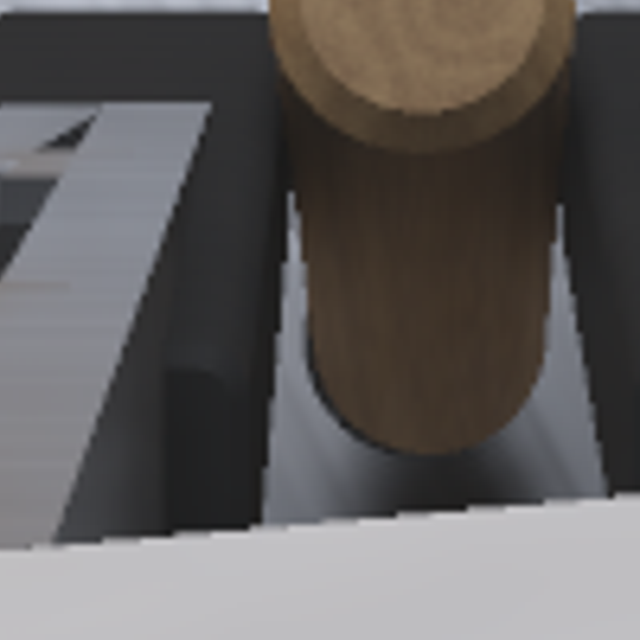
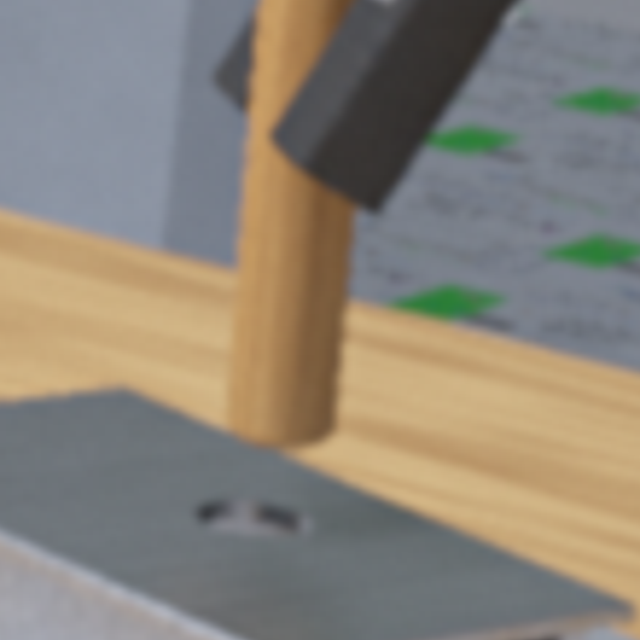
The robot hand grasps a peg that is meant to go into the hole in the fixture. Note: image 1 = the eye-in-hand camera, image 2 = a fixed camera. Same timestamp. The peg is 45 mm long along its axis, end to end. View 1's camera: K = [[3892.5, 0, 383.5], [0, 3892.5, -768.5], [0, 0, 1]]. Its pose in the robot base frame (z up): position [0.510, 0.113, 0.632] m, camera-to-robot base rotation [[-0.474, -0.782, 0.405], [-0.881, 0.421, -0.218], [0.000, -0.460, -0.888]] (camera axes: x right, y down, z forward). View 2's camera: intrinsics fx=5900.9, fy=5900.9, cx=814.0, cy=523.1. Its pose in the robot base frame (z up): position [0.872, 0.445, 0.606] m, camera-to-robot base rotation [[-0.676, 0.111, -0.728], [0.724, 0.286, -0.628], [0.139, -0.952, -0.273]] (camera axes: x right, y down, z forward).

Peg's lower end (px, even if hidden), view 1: [430, 340]
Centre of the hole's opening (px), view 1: [420, 338]
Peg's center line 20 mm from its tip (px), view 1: [426, 207]
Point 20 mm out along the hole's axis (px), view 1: [424, 229]
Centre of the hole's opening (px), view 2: [253, 518]
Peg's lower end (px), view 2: [279, 436]
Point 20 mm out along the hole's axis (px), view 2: [279, 291]
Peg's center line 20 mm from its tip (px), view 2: [299, 209]
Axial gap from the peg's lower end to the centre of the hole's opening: 7.2 mm
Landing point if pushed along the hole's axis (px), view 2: [269, 518]
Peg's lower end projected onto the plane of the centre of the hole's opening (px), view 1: [428, 375]

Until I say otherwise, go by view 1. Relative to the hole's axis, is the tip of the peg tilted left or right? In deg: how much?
Right, 1 degree

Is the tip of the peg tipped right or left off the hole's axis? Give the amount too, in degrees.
Right, 1 degree

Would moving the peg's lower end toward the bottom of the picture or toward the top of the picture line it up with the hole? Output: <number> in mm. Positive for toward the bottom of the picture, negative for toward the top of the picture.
-1.5

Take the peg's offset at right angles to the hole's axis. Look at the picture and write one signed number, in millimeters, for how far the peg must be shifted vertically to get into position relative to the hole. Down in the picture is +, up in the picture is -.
-1.5 mm

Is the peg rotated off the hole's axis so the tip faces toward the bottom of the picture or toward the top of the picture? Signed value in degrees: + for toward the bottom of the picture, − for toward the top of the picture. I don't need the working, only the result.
2

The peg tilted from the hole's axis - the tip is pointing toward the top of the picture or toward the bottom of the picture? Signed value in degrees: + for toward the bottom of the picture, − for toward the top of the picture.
2

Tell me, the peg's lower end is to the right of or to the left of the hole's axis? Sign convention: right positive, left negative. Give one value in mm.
0.3
